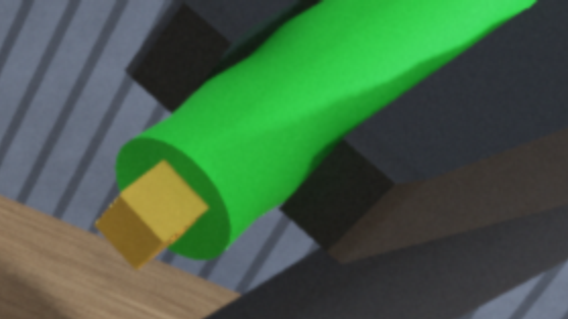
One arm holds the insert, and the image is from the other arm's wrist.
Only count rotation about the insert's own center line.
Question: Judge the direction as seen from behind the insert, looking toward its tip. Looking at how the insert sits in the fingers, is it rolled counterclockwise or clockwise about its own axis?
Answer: Counterclockwise
